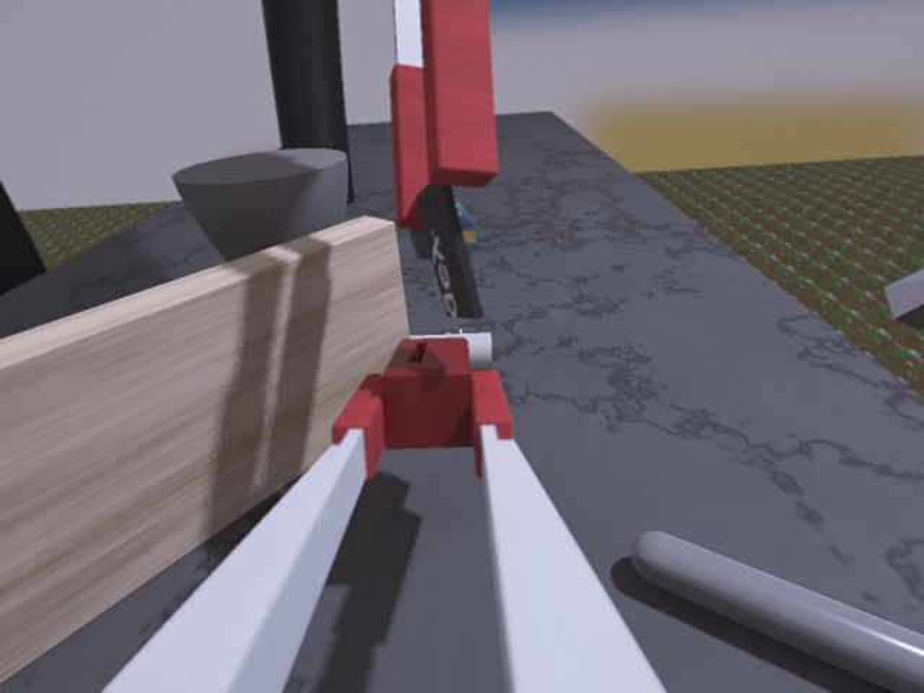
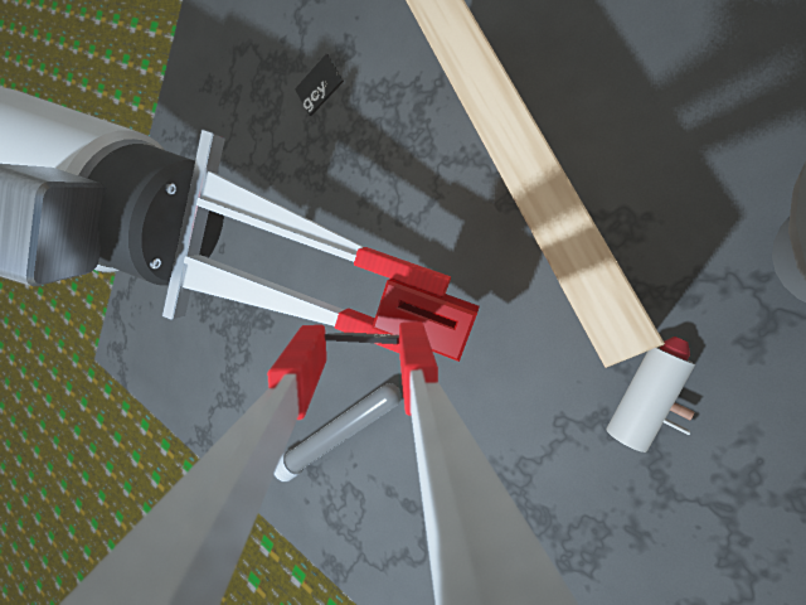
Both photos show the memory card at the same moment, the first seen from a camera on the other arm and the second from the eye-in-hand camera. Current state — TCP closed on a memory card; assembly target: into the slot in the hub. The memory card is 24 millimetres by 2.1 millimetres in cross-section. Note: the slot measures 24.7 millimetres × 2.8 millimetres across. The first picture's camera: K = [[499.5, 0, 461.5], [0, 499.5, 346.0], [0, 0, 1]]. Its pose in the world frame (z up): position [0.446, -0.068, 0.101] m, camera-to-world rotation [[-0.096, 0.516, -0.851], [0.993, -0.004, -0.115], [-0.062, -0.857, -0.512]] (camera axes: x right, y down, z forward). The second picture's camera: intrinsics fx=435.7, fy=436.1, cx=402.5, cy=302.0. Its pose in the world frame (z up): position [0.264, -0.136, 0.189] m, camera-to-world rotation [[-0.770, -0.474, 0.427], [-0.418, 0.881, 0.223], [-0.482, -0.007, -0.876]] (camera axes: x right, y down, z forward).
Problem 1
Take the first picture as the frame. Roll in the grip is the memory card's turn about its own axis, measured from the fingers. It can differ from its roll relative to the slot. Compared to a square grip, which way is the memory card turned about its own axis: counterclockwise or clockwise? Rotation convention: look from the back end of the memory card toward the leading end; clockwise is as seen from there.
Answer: clockwise
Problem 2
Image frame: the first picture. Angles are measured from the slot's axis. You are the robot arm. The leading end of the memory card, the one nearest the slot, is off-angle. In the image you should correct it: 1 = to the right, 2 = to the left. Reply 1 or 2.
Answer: 2
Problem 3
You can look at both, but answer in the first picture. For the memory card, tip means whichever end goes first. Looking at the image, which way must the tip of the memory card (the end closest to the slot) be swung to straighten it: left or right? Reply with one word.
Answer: left
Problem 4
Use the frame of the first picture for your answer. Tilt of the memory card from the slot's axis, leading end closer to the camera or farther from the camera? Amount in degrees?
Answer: closer, 3.4°
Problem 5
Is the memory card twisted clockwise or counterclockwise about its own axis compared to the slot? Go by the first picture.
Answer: counterclockwise
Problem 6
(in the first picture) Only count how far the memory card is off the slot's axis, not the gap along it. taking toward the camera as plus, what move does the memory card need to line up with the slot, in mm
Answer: -15.5 mm
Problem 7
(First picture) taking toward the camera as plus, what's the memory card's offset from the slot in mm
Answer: +15.5 mm
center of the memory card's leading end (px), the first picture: (463, 316)
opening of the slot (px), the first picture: (418, 350)
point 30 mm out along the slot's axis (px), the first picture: (413, 240)
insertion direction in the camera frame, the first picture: [0.03, 0.98, 0.22]
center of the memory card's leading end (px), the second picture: (375, 336)
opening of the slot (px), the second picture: (426, 314)
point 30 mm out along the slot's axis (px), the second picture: (412, 329)
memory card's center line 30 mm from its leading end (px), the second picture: (361, 339)
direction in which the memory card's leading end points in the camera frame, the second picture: [0.10, 0.05, 0.99]
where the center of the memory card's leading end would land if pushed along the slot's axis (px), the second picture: (383, 330)
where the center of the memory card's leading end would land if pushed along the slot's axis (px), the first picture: (465, 362)
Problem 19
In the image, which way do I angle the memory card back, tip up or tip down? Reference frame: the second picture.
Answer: Tip up
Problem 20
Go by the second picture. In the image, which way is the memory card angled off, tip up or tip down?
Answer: Tip down
